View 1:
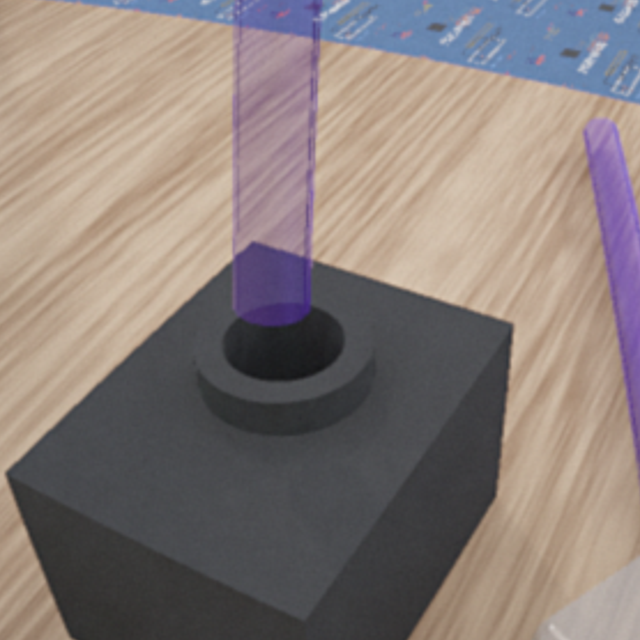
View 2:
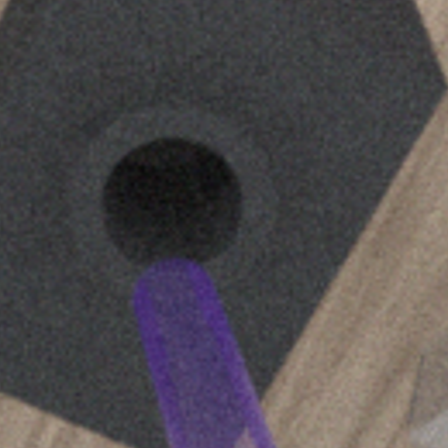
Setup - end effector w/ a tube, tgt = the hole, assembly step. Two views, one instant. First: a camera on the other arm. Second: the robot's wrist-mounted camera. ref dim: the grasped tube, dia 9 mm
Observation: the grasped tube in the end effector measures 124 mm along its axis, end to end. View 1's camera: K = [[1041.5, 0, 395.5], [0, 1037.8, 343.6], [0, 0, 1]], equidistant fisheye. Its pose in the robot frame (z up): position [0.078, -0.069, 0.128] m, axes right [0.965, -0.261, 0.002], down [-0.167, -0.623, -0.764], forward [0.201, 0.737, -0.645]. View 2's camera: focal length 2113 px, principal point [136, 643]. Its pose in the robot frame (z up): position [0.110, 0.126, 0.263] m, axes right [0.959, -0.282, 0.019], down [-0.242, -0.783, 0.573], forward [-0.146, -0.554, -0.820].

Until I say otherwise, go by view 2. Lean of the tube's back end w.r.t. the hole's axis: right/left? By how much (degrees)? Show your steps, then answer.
Tip at [174, 299]
30 mm back along its center line: [204, 393]
If it were straight, that would be at [184, 434]
The difference has a component of 23.1 px right
At about 10.35 px/mm, that's 23.1 / 10.35 = 2.2 mm
Its back end leans asin(2.2 / 30) = 4° that way, so its tip points left
Answer: 4° right
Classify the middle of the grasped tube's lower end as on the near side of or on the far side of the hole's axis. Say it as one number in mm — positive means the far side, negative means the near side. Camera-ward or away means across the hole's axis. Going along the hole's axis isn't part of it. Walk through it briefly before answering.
View 2: tip at [174, 299], hole at [171, 206]
View 1: tip at [271, 305], hole at [283, 340]
Let g be the gap along the axis, d the offset away from view 2's camera, and s the offset to the right in view 2
s ≈ -0.5 mm
In view 2 it looks 9.9 mm out along the axis: 0.4 g + 0.92 d = 9.9
In view 1 it looks 4.2 mm out along the axis: 0.77 g - 0.64 d - 0.05 s = 4.2
Solving: g = 10.6 mm, d = 6.2 mm
Answer: 6.2
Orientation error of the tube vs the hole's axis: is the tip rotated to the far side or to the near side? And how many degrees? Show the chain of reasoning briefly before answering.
Tip at [174, 299]
30 mm back along its center line: [204, 393]
If it were straight, that would be at [184, 434]
The difference has a component of 37.7 px to the near side
At about 9.11 px/mm, that's 37.7 / 9.11 = 4.1 mm
Its back end leans asin(4.1 / 30) = 8° that way, so its tip points to the far side
Answer: 8° to the far side
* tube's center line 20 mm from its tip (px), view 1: [274, 146]
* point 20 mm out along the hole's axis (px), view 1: [272, 209]
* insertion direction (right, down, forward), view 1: [0.00, 0.76, 0.64]
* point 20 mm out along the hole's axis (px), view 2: [178, 284]
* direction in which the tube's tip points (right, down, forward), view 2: [-0.08, -0.45, 0.89]
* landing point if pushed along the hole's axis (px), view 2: [171, 258]
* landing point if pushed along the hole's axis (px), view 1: [278, 372]
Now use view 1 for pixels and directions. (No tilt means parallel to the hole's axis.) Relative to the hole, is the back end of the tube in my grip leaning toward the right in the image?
Yes
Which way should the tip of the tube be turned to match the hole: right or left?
Right
